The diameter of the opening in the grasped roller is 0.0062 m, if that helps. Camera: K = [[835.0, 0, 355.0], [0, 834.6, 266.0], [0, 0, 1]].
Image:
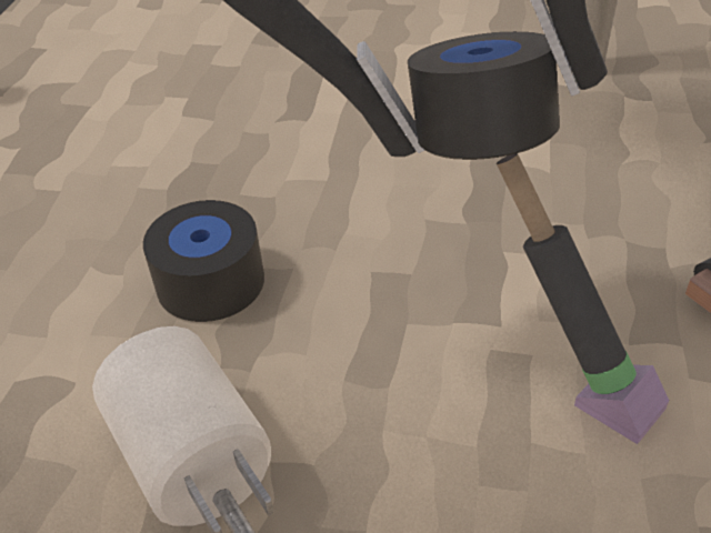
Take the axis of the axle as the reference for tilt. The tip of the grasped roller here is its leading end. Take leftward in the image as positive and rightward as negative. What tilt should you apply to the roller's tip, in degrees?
-19°
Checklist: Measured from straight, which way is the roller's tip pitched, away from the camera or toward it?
The tip is pitched 10° away from the camera.
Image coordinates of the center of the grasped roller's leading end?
(487, 134)
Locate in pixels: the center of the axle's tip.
(506, 158)
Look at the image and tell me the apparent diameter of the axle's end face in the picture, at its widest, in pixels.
24
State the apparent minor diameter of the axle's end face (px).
5
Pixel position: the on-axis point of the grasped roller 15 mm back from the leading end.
(482, 76)
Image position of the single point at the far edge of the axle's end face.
(505, 156)
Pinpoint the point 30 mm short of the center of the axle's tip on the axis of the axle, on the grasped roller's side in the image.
(454, 50)
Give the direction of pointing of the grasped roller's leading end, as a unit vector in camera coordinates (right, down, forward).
[0.16, 0.88, 0.46]
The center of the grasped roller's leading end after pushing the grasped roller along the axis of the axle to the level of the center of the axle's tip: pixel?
(500, 160)
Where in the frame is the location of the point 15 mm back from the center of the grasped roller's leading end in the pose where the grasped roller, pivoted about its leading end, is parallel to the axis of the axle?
(462, 80)
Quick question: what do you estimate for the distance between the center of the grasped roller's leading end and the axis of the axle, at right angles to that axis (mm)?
2.3
